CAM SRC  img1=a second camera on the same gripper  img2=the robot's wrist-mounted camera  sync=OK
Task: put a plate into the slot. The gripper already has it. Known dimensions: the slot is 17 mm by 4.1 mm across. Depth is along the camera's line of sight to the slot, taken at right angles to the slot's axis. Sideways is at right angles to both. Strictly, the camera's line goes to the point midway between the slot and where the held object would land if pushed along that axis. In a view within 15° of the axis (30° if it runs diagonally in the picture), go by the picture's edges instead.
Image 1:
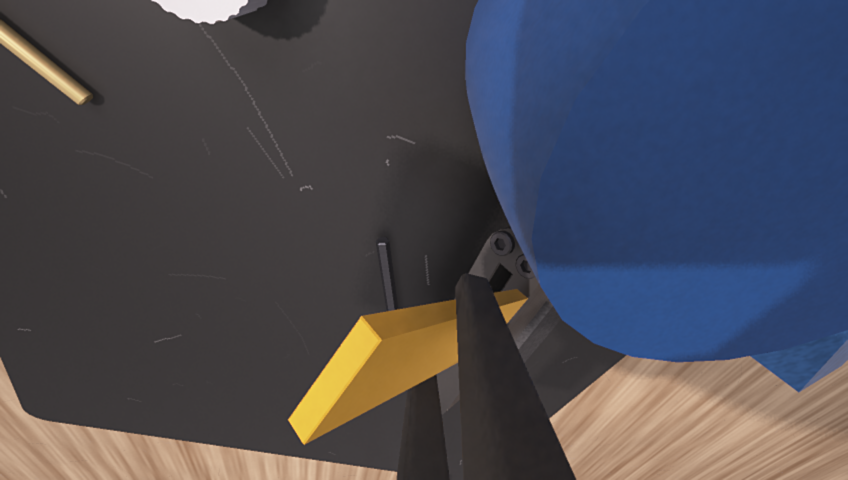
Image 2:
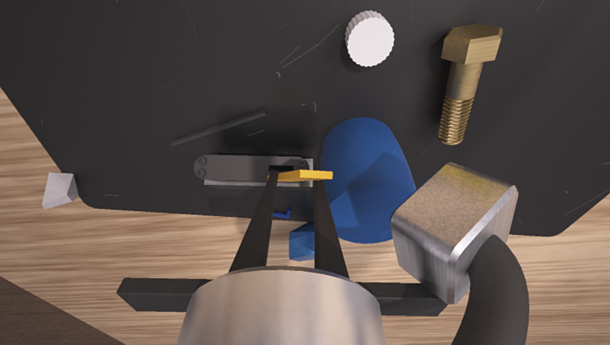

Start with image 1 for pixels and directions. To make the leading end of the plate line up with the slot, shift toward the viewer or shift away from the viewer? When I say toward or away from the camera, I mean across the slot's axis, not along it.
away
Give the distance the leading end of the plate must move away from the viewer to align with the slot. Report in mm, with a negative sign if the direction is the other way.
2
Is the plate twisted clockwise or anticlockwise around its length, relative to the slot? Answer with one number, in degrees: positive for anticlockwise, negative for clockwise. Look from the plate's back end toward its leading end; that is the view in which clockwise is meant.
0
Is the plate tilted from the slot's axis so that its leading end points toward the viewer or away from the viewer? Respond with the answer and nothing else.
away
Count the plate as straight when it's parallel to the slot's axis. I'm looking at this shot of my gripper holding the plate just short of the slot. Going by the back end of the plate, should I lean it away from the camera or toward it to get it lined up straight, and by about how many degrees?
Away from the camera, 22°
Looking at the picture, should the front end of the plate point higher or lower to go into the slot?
higher
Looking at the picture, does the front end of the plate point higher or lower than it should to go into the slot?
lower
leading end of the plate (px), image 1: (501, 318)
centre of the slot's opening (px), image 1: (491, 291)
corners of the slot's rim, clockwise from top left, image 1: (499, 263), (511, 274), (483, 317), (472, 307)
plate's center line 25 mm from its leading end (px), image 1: (460, 333)
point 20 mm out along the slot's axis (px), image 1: (442, 320)
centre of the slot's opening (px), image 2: (280, 168)
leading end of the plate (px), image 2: (279, 178)
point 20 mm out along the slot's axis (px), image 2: (277, 165)
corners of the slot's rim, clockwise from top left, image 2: (268, 165), (293, 165), (293, 171), (268, 171)
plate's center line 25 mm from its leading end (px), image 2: (292, 177)
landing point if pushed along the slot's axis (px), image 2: (280, 179)
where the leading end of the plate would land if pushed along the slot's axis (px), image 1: (511, 311)
